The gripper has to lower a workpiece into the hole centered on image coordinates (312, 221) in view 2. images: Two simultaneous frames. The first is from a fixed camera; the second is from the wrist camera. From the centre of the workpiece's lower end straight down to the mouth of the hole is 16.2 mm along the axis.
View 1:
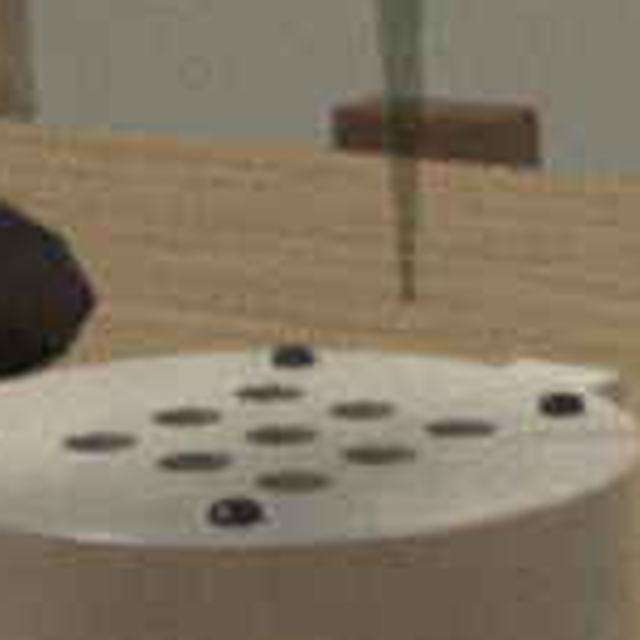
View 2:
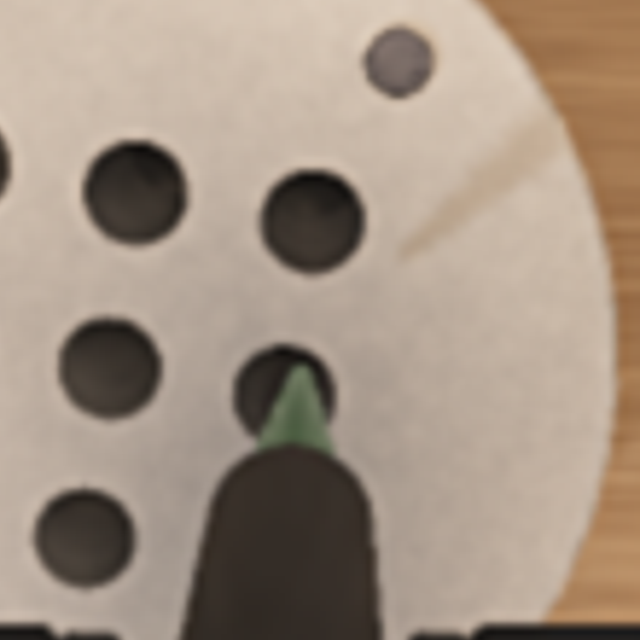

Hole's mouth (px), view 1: (459, 428)
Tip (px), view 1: (407, 301)
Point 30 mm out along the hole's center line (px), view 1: (454, 158)
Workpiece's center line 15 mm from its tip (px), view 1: (404, 160)
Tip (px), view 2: (301, 375)
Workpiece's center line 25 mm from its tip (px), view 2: (296, 439)
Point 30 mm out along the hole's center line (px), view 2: (309, 266)
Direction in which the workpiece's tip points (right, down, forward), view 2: [0.03, -0.20, 0.98]
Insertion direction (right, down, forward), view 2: [0.03, -0.20, 0.98]
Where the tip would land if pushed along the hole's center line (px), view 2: (303, 342)
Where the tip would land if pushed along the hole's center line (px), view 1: (411, 447)

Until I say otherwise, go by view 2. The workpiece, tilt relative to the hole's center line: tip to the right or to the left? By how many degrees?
0°

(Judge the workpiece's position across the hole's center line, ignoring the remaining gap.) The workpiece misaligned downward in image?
Yes

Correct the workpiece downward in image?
No

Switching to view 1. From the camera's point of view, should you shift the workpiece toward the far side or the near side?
The far side

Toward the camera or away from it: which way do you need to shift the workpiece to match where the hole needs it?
Away
